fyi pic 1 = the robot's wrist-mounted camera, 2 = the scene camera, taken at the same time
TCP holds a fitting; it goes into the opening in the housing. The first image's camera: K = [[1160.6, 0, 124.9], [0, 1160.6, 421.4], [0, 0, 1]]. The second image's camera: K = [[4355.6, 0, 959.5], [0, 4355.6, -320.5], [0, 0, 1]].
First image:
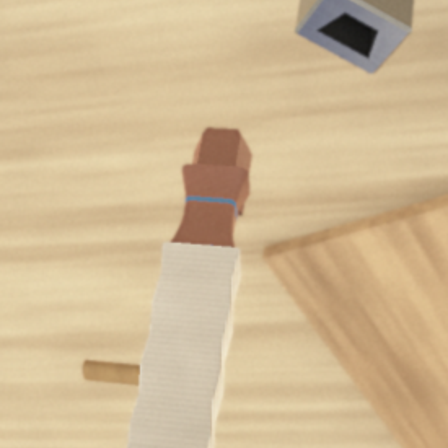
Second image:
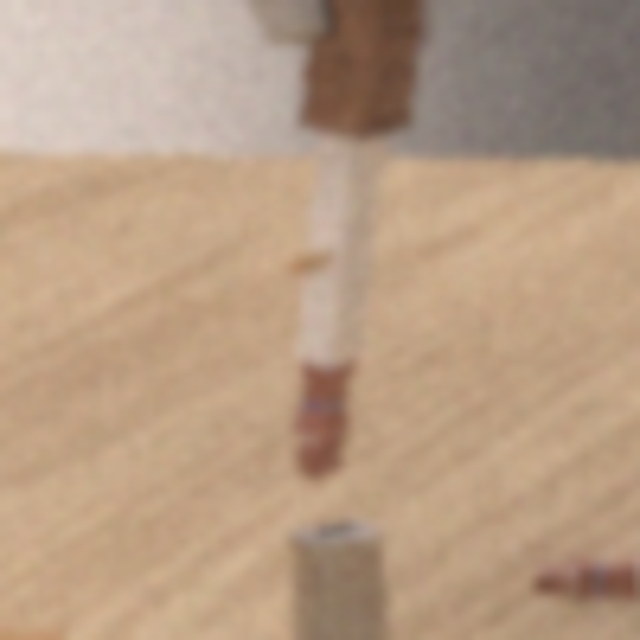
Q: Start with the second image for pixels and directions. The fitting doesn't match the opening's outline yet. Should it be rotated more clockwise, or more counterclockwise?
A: It should be rotated more clockwise.

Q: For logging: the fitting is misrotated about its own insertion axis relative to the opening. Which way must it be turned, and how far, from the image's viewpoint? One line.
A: clockwise 30 degrees

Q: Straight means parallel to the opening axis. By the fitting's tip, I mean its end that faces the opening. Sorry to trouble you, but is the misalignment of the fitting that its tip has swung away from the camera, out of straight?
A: Yes

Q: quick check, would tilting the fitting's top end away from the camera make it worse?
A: no

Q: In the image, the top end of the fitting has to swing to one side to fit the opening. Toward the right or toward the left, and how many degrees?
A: Toward the left, 8°

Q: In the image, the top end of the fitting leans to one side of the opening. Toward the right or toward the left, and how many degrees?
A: Toward the right, 8°

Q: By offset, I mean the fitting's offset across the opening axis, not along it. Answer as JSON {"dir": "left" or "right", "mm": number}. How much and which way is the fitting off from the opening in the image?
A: {"dir": "left", "mm": 2}

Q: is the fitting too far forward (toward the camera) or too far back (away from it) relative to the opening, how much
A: too far forward, 14 mm

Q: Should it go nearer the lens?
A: No
